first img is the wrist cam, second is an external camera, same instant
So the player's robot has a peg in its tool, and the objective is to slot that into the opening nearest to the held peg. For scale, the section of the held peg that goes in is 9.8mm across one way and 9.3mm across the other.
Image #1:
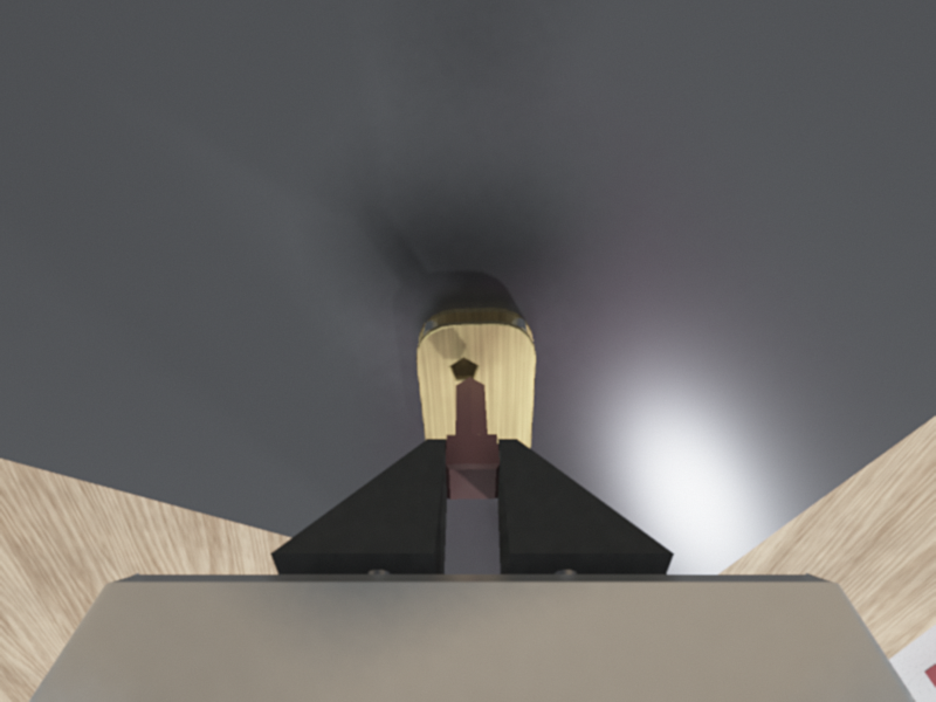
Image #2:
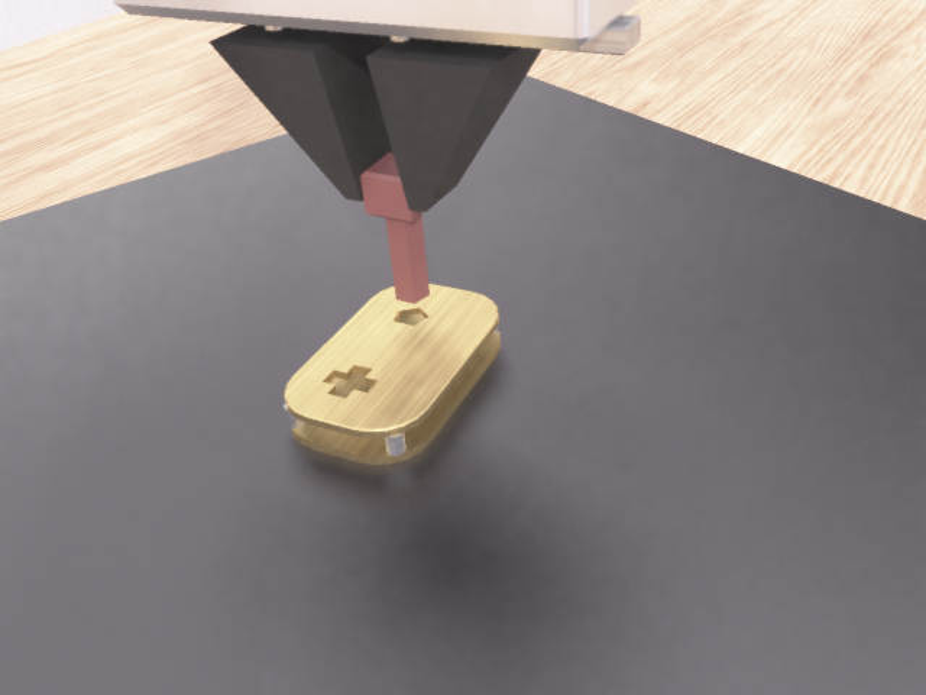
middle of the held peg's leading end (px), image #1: (470, 388)
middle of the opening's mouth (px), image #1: (464, 370)
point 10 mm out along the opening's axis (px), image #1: (464, 388)
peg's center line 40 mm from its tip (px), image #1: (472, 482)
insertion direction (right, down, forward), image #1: [-0.01, -0.57, 0.82]
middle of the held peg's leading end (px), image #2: (412, 294)
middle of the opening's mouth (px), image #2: (411, 315)
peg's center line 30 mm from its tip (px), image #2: (401, 200)
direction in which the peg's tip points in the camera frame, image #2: [0.07, 0.81, 0.58]
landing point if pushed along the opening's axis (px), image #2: (415, 319)
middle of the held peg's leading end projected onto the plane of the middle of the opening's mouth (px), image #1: (470, 373)
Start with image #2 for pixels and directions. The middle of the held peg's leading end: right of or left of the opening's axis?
right
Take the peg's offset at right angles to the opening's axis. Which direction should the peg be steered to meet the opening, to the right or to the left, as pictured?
It should be steered to the left.
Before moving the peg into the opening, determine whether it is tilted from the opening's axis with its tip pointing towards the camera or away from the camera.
away
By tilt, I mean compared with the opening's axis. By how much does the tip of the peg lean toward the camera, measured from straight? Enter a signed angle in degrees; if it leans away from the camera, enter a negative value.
-2°
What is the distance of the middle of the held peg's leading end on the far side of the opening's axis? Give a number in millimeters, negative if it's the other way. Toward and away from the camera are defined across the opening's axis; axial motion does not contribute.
-2.4
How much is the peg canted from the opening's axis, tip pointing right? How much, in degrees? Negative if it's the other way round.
0
